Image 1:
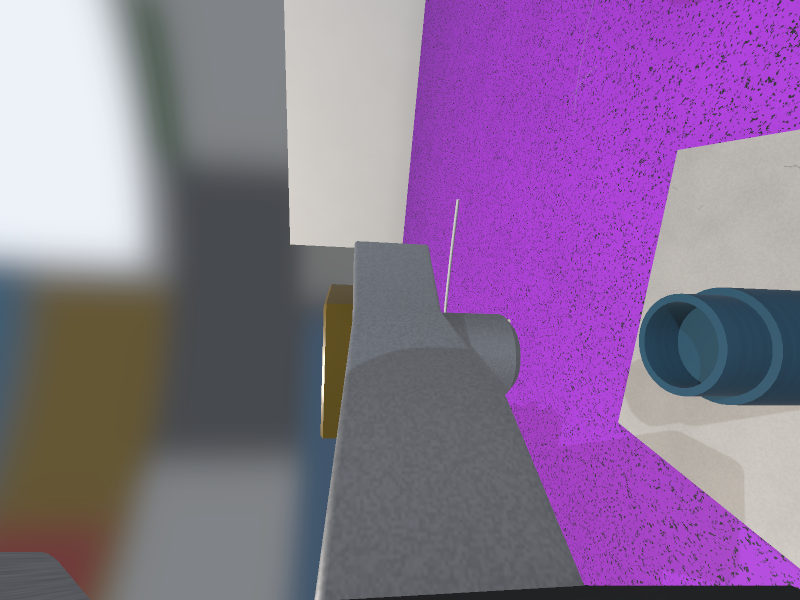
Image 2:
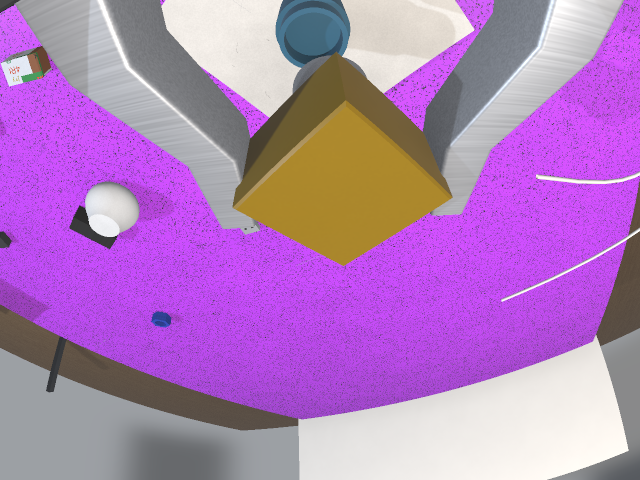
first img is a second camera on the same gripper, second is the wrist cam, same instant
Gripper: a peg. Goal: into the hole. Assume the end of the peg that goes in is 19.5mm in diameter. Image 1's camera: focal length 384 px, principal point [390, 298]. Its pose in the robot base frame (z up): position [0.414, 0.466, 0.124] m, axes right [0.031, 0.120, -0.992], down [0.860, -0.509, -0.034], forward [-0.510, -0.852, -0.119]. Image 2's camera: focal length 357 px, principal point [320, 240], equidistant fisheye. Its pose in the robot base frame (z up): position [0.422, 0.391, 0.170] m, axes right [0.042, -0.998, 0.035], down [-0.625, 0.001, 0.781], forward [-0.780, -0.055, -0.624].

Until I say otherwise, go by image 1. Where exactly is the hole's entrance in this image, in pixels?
[677, 344]
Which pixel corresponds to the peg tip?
[506, 354]
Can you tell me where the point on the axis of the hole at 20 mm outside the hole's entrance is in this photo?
[603, 342]
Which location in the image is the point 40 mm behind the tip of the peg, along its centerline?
[339, 351]
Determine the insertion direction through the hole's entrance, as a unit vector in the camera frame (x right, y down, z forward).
[0.99, 0.03, 0.12]
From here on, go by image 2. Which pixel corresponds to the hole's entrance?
[313, 39]
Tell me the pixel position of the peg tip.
[330, 86]
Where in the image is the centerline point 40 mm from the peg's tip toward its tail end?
[343, 190]
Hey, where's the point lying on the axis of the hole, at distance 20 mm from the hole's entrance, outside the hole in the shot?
[314, 59]
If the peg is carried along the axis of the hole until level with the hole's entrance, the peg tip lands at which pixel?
[323, 34]
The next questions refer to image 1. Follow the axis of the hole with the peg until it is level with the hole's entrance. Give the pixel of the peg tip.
[670, 357]
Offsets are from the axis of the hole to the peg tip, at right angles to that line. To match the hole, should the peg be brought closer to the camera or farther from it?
Closer
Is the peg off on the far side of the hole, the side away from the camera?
Yes
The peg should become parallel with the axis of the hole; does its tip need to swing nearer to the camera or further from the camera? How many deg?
0 deg
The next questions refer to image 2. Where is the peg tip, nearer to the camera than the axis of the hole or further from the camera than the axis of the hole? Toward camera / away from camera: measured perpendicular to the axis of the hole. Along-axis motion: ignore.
nearer
